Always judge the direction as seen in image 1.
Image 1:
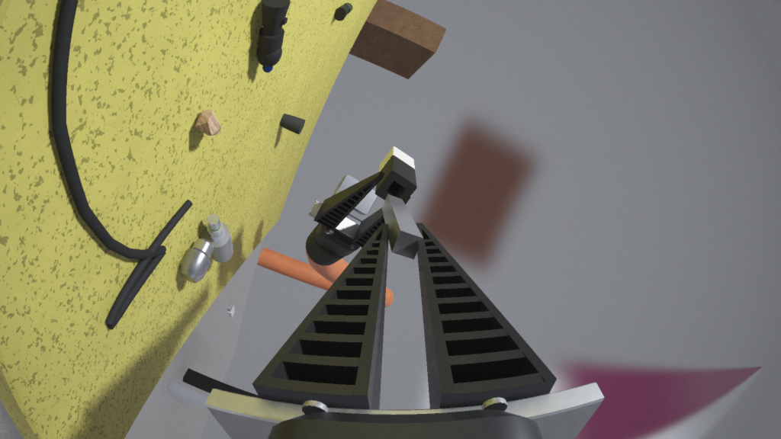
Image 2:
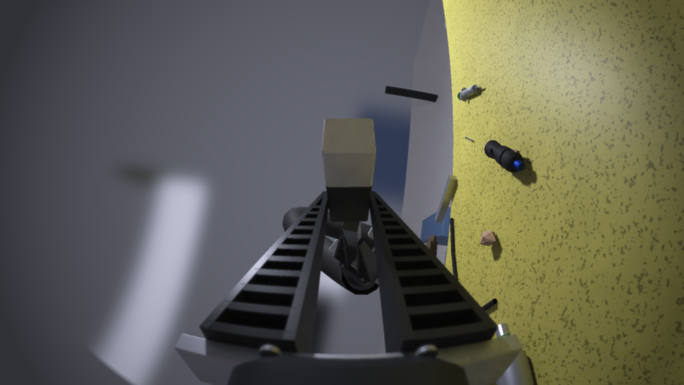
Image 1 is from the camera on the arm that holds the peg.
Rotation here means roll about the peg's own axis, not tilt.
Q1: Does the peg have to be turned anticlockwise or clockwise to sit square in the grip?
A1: Anticlockwise
